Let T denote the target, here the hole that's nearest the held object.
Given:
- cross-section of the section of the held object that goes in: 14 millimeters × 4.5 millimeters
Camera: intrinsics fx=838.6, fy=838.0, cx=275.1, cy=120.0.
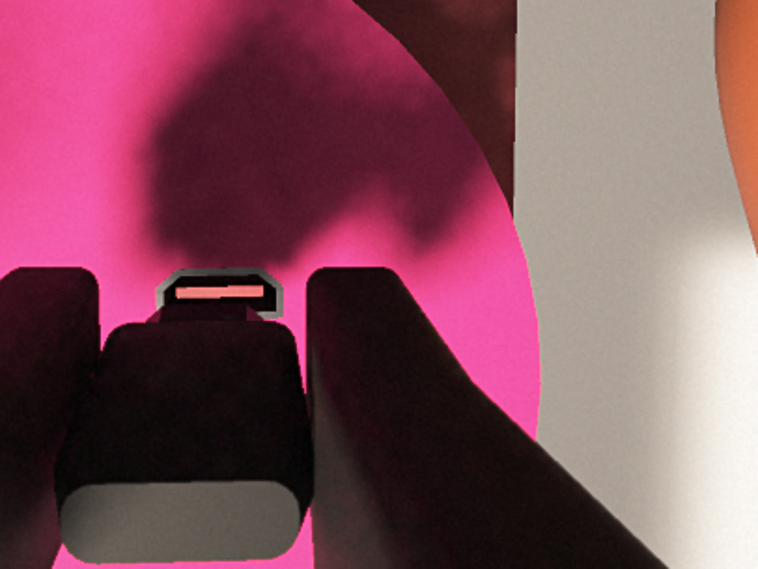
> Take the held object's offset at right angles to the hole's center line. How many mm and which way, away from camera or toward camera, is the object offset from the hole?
1.0 mm away from the camera.
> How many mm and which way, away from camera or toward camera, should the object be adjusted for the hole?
1.0 mm toward the camera.
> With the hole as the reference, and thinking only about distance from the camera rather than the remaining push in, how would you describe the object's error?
Further from the camera than the target
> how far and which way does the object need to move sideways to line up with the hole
1.2 mm right
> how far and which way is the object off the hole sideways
1.2 mm left
